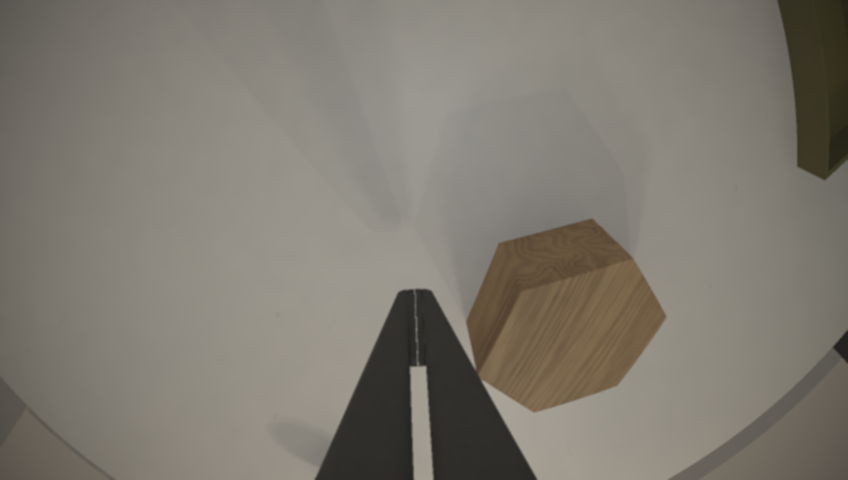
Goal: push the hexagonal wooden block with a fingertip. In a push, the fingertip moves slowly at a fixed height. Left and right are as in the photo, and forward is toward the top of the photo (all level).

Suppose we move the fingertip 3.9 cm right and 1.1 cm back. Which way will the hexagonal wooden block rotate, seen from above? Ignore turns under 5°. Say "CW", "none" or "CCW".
none

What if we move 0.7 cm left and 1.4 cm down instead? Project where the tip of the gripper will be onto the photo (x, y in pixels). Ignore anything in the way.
(396, 274)
